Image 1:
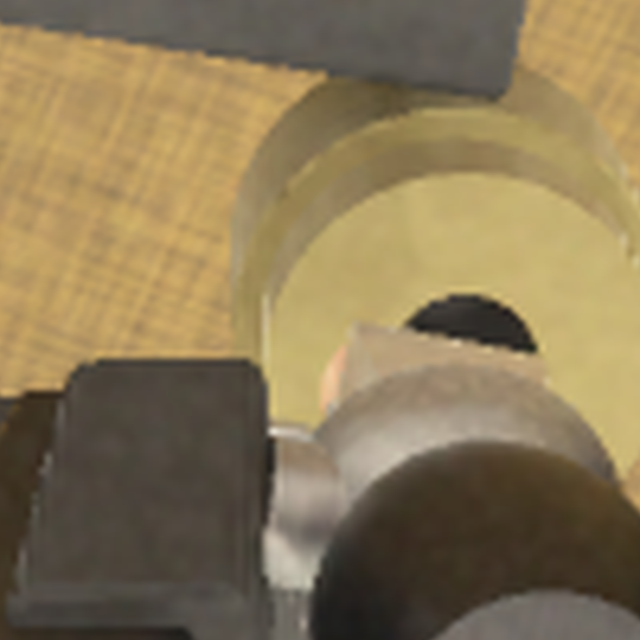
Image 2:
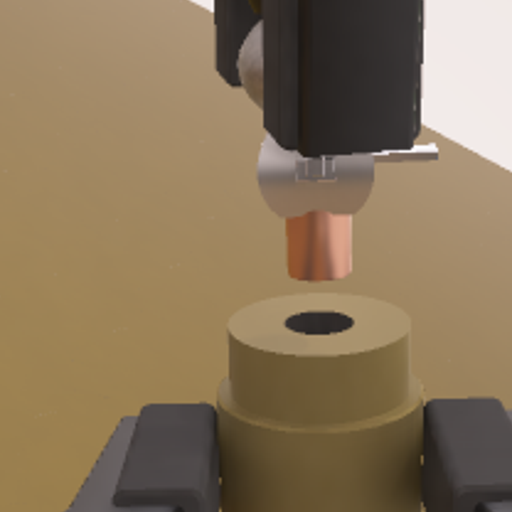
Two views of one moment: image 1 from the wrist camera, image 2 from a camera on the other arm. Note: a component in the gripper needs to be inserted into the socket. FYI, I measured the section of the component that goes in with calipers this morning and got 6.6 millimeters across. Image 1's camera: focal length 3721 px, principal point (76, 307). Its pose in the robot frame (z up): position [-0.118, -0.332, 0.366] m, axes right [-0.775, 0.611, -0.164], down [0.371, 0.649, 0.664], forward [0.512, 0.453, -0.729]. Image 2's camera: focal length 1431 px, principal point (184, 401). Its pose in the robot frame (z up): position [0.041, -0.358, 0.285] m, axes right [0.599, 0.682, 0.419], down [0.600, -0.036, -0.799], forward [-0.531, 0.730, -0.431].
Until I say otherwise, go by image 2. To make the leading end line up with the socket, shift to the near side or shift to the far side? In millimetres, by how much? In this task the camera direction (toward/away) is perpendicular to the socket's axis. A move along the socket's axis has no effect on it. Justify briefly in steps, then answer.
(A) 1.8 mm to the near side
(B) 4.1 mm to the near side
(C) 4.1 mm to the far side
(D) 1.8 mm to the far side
Image 2: leading end at (319, 273), socket at (319, 322)
Image 1: leading end at (388, 393), socket at (463, 367)
Let g be the gap along the axis, d the offset away from image 2's camera, and s the offset to the right in image 2
s ≈ 0.1 mm
In image 2 it looks 5.0 mm out along the axis: 0.94 g + 0.34 d = 5.0
In image 1 it looks -3.7 mm across the axis (right is positive): 0.9 d - 0.44 s = -3.7
Solving: g = 6.8 mm, d = -4.1 mm
=> C
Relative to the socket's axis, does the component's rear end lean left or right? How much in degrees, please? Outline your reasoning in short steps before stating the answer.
Leading end at (319, 273)
10 mm back along its center line: (316, 177)
If it were straight, that would be at (318, 178)
The difference has a component of 2.3 px left
At about 9.97 px/mm, that's 2.3 / 9.97 = 0.2 mm
Its rear end leans asin(0.2 / 10) = 1° that way, so its leading end points right
=> Left, 1 degree
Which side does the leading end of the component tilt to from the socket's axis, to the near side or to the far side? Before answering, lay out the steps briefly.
Leading end at (319, 273)
10 mm back along its center line: (316, 177)
If it were straight, that would be at (318, 178)
The difference has a component of 1.8 px to the far side
At about 2.49 px/mm, that's 1.8 / 2.49 = 0.7 mm
Its rear end leans asin(0.7 / 10) = 4° that way, so its leading end points to the near side
=> Near side
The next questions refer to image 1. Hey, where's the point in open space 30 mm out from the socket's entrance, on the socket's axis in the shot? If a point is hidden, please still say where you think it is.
(514, 571)
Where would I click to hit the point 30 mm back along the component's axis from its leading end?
(483, 604)
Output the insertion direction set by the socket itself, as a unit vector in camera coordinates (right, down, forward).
[0.03, -0.27, 0.96]
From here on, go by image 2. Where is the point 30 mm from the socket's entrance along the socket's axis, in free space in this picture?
(316, 39)
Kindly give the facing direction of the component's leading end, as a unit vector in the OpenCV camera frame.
[0.06, 0.95, 0.32]
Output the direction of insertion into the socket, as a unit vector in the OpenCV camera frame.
[0.04, 0.92, 0.39]
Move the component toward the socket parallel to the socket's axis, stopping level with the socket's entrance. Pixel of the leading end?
(320, 336)
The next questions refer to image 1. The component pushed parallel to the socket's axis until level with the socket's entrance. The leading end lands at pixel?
(381, 353)
